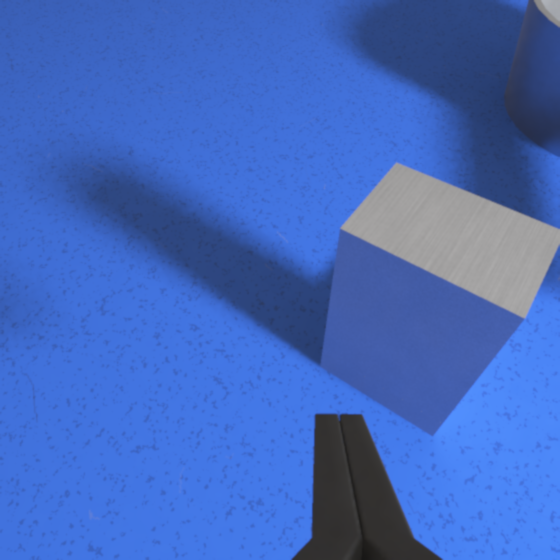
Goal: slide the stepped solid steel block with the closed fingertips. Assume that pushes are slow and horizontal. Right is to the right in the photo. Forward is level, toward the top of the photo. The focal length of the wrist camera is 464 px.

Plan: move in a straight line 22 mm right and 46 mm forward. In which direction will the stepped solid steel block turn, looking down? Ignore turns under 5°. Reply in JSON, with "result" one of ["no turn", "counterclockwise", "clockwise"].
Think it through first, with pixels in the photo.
The push goes from [337, 439] to [410, 251].
In the photo, it goes mostly up.
The center of mass is at [421, 308]. Projected to the push's height, it's at [455, 229].
The push's line passes left of the center of mass.
Pushing up, left of the center of mass, turns it clockwise.
Answer: {"result": "clockwise"}

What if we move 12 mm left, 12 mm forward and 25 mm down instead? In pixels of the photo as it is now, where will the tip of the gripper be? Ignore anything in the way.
[275, 424]

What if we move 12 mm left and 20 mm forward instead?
[275, 345]

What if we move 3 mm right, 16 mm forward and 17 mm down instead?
[338, 394]

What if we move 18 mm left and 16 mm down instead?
[247, 464]

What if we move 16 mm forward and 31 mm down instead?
[322, 415]

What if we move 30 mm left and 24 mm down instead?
[197, 474]
